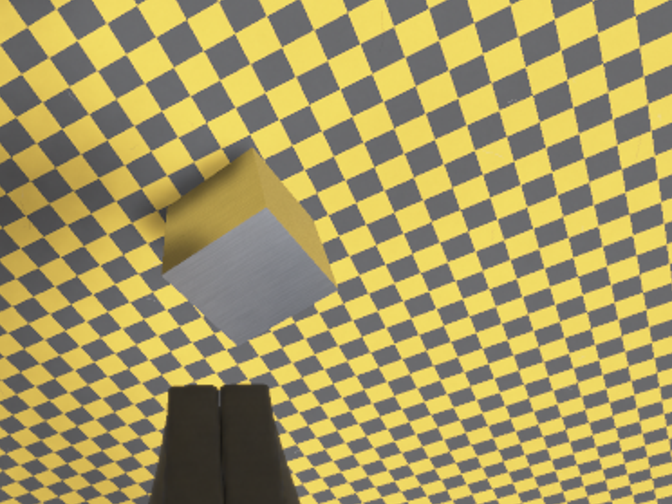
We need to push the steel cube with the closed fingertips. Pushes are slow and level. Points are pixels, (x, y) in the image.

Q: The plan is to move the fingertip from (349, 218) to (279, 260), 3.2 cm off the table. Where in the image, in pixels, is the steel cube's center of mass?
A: (245, 244)

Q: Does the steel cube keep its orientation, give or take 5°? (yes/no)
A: no
